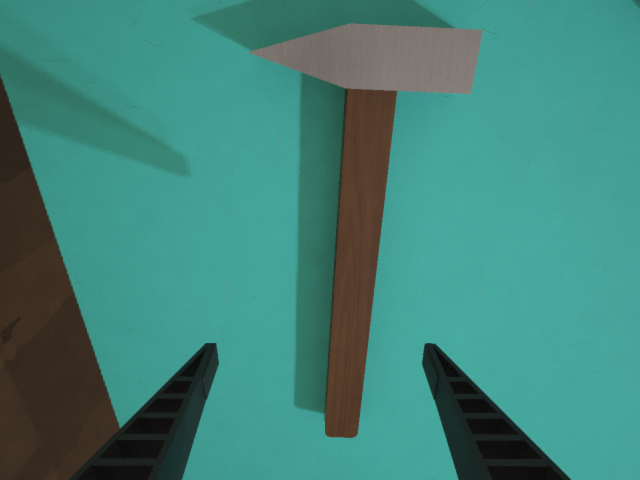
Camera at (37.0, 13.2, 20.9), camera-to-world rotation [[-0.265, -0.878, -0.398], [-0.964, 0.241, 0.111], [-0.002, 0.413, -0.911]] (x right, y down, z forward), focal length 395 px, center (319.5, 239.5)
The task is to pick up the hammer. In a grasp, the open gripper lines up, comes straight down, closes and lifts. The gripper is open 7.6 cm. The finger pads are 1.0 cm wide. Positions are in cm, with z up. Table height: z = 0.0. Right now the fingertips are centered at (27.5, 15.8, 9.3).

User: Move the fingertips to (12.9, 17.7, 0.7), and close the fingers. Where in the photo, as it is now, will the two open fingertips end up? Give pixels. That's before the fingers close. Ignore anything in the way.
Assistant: (296, 432) and (401, 432)

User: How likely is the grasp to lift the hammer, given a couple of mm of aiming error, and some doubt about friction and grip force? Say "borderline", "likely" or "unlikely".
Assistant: unlikely
